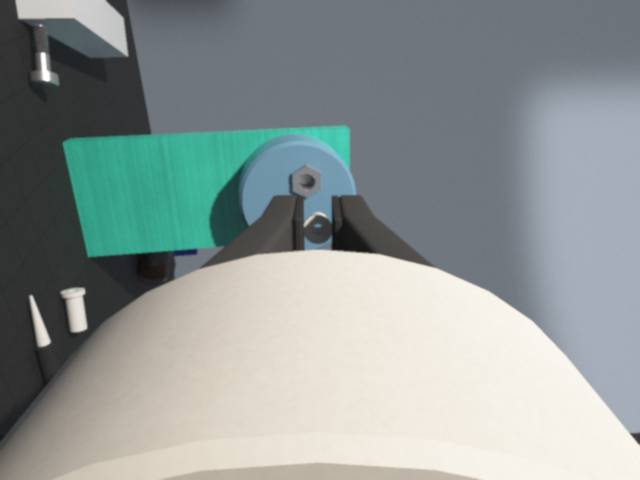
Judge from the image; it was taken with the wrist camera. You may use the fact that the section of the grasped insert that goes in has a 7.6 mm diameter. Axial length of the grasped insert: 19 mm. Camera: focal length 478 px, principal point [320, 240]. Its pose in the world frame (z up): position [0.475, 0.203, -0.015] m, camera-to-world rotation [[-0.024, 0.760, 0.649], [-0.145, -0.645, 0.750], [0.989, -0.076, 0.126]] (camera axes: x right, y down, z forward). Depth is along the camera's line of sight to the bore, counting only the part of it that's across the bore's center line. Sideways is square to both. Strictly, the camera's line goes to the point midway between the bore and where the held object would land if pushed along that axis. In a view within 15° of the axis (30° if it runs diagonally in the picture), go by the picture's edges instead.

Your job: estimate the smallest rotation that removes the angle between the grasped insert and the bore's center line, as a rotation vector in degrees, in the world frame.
[-7, 2, 11]
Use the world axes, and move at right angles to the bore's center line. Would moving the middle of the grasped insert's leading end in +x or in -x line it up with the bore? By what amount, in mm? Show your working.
Move right ≈ 2.8 mm, along [-0.34, 0.12, 0.93]
Move away from the camera ≈ 1.1 mm, along [0.88, -0.30, 0.36]
x: 2.8 × -0.34 + 1.1 × 0.88 = 0.0 mm
=> 0.0 mm
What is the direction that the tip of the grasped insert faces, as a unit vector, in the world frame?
[0.50, 0.86, 0.13]
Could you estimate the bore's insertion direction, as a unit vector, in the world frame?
[0.32, 0.95, 0.00]
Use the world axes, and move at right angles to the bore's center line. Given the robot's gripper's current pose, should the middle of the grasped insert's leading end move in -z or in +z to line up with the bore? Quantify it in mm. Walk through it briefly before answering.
Move right ≈ 2.8 mm, along [-0.34, 0.12, 0.93]
Move away from the camera ≈ 1.1 mm, along [0.88, -0.30, 0.36]
z: 2.8 × 0.93 + 1.1 × 0.36 = 3.0 mm
=> 3.0 mm +z
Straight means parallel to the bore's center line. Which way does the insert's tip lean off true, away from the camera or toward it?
Away
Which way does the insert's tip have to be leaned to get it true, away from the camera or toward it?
Toward
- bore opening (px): [306, 181]
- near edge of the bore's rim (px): [303, 174]
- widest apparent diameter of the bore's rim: 16 px
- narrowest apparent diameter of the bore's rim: 16 px
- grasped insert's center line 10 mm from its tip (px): [317, 225]
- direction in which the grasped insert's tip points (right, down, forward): [0.00, -0.18, 0.98]
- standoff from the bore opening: 60.9 mm
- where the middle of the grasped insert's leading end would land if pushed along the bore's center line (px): [300, 182]
